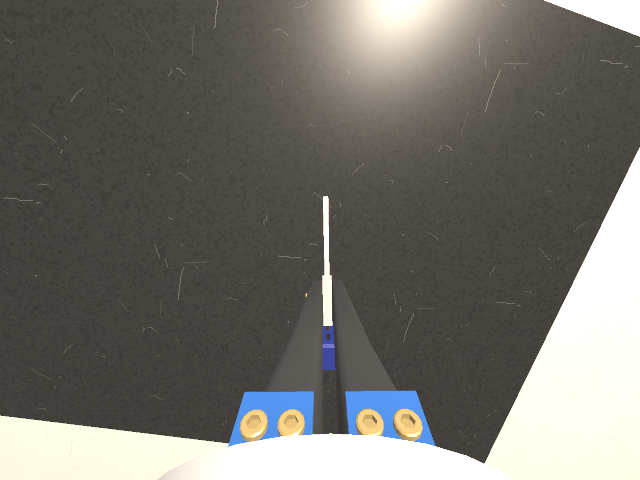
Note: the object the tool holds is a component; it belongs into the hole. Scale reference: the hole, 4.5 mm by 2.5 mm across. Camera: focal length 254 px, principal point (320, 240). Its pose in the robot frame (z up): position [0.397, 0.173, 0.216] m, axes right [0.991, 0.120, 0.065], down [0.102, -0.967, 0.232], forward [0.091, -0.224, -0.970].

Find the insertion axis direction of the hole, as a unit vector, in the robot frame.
[0.16, -0.97, -0.17]
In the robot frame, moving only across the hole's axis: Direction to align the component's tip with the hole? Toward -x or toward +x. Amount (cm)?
0.02 cm -x
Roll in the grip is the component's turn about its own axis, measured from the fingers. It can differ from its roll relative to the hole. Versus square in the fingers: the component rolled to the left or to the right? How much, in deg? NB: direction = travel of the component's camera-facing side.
Unclear from this view: somewhere between 29 degrees left and 11 degrees right. I'd look again from closer, or from another side.
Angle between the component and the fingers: 90 degrees
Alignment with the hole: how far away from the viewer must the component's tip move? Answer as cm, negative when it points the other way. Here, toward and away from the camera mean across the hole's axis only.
-0.35
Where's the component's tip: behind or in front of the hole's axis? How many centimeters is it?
0.35 cm behind
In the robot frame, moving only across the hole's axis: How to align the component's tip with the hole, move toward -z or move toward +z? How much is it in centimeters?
0.35 cm +z
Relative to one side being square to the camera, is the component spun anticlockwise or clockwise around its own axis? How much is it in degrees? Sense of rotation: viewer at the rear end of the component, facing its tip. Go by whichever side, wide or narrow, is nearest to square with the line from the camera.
Hard to tell from this view: somewhere between 7 degrees clockwise and 32 degrees anticlockwise. I'd look again from closer, or from another side.
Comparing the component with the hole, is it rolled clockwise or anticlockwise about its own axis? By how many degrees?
Unclear from this view: probably between 9 degrees clockwise and 31 degrees anticlockwise. A closer look or another angle would help.
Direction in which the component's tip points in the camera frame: [0.03, 0.92, 0.39]
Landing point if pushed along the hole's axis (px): (328, 331)
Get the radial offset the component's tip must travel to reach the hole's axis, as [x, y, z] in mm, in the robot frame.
[-0.2, -0.6, 3.5]
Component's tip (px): (327, 328)
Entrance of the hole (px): (328, 336)
